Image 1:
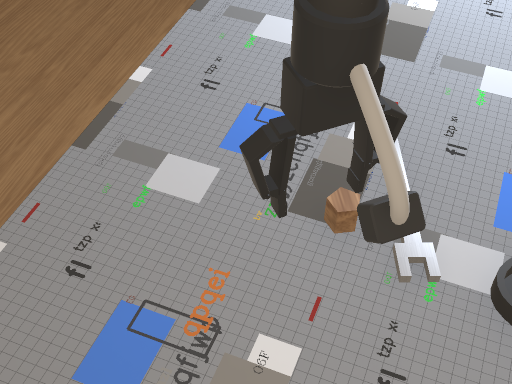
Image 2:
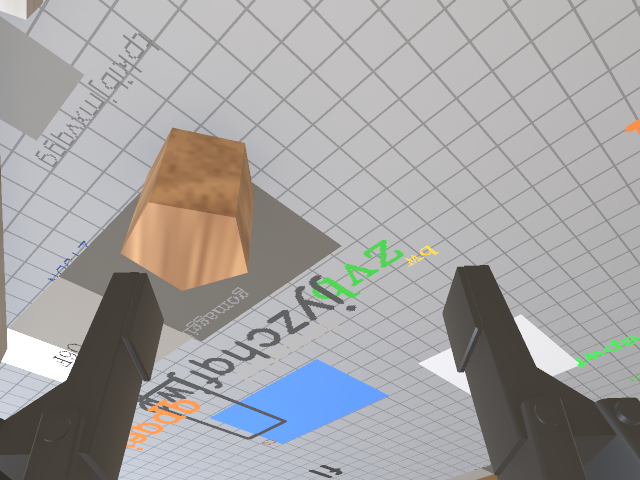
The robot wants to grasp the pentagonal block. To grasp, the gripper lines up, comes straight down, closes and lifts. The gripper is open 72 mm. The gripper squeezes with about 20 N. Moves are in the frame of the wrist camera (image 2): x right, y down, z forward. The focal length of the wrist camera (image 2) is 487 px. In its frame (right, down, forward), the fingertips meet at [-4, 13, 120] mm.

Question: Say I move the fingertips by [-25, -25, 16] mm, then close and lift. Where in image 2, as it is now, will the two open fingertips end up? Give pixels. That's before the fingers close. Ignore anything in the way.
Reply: [82, 200] and [343, 196]

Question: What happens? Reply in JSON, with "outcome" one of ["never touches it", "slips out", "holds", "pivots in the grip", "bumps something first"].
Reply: {"outcome": "holds"}
